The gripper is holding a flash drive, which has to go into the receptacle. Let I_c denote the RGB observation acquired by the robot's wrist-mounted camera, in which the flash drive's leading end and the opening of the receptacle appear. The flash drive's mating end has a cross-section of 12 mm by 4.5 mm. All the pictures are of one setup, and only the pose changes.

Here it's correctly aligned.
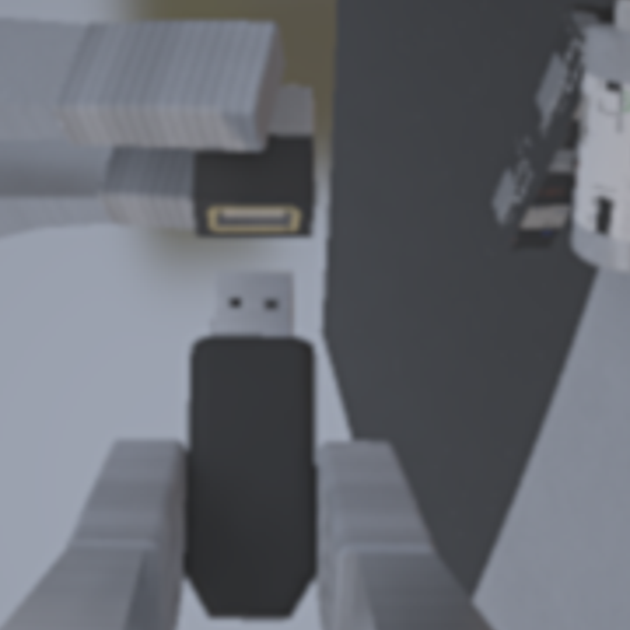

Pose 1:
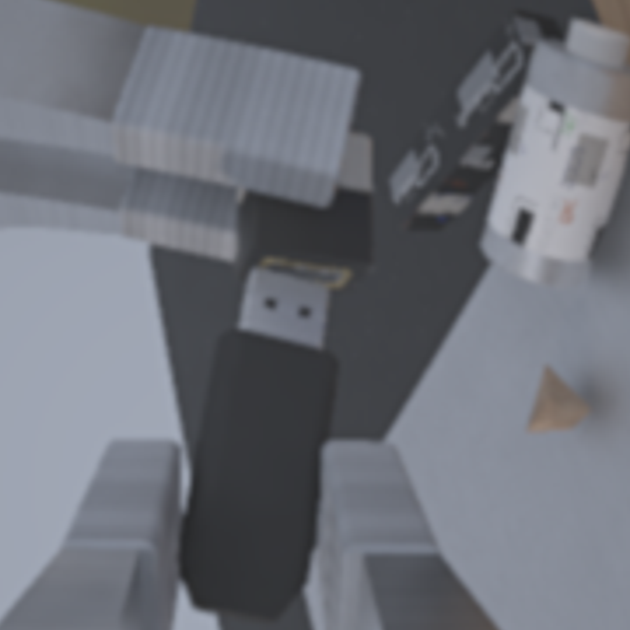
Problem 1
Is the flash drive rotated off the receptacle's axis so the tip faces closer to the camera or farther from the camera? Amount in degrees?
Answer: 7 degrees farther
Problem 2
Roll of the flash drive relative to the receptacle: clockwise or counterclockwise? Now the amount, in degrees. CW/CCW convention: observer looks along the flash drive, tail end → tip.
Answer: 1 degree counterclockwise
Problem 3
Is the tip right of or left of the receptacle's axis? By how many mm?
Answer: 2.2 mm left
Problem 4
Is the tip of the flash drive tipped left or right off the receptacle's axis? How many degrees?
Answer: 7 degrees right
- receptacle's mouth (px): (303, 273)
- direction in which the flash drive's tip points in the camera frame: [0.17, -0.94, 0.29]

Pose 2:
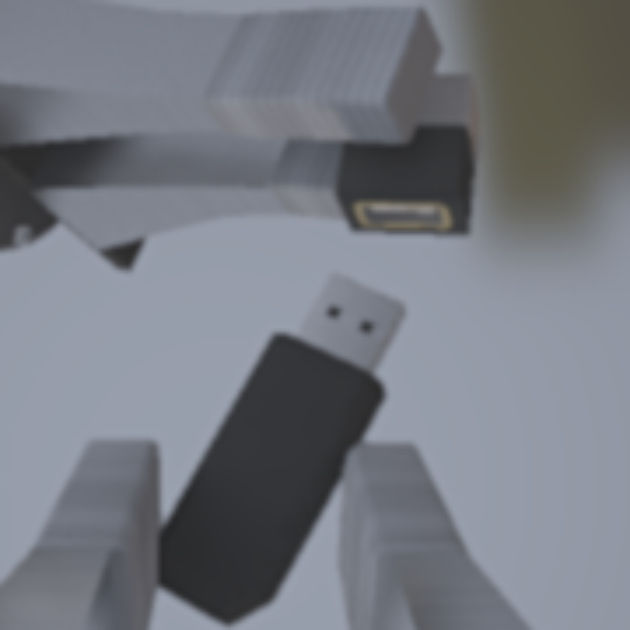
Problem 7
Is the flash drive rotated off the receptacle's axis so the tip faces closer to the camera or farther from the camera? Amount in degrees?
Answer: 5 degrees closer
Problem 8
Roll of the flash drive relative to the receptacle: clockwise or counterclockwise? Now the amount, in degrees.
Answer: 8 degrees clockwise
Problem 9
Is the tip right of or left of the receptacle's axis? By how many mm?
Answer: 3.2 mm left
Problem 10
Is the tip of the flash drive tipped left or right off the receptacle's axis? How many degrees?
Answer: 19 degrees right
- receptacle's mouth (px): (403, 215)
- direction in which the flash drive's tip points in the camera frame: [0.49, -0.87, 0.07]

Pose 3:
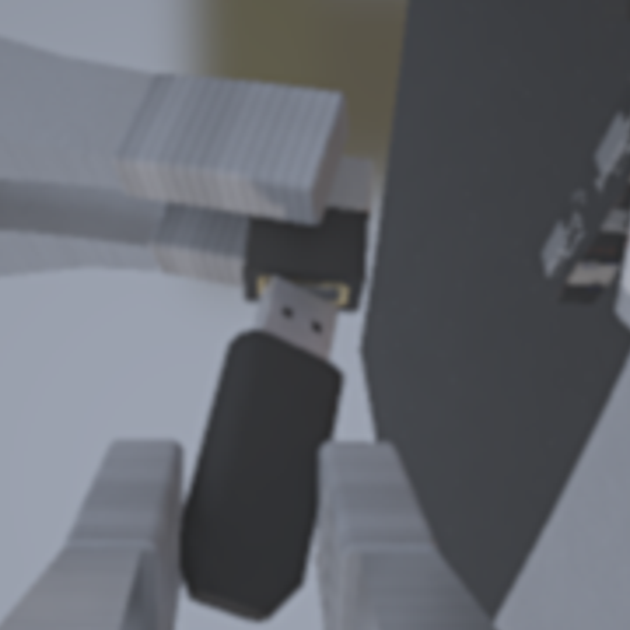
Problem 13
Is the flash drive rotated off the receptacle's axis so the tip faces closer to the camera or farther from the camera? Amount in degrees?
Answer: 8 degrees farther
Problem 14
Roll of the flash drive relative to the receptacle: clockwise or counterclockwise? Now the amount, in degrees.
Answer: 25 degrees clockwise
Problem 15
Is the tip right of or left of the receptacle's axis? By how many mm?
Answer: 0.0 mm
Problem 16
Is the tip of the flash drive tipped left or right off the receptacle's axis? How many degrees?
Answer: 6 degrees right
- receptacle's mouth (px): (302, 291)
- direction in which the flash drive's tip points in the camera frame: [0.23, -0.89, 0.40]

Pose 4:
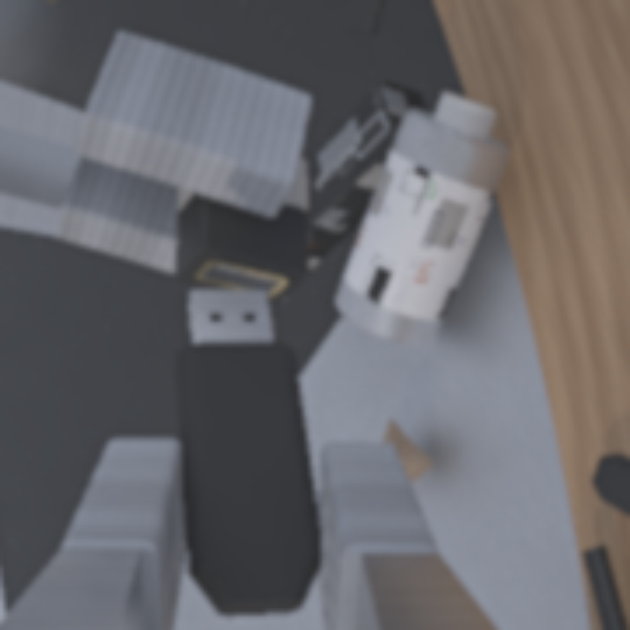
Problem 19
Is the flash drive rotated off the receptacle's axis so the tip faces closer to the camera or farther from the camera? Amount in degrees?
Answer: 10 degrees farther
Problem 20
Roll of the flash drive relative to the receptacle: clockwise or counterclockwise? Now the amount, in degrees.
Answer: 19 degrees counterclockwise
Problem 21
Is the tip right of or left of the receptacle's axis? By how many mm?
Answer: 2.2 mm left
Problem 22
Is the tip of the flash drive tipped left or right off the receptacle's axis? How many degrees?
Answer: 6 degrees left
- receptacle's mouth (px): (241, 279)
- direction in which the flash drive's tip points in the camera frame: [-0.08, -0.90, 0.44]
